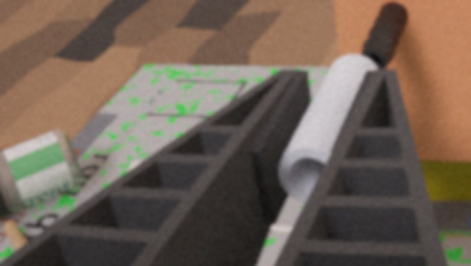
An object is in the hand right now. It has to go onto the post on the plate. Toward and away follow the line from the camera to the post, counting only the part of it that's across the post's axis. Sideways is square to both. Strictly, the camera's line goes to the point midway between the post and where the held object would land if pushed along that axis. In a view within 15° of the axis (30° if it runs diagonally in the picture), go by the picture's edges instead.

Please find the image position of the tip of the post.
(373, 62)
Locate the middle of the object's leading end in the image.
(355, 79)
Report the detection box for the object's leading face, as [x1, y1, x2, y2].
[329, 54, 382, 102]
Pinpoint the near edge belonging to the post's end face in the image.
(378, 51)
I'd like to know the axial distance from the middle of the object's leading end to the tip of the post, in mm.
1.4
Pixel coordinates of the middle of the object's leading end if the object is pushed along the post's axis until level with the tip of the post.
(356, 76)
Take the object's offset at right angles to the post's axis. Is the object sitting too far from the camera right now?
Yes
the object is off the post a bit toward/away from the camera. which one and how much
away, 4.9 mm
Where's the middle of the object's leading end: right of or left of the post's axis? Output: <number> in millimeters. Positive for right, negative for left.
-2.1
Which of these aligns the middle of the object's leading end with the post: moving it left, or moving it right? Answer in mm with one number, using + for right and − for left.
2.1
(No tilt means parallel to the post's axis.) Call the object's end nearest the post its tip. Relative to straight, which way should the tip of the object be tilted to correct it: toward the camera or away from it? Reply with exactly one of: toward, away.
toward
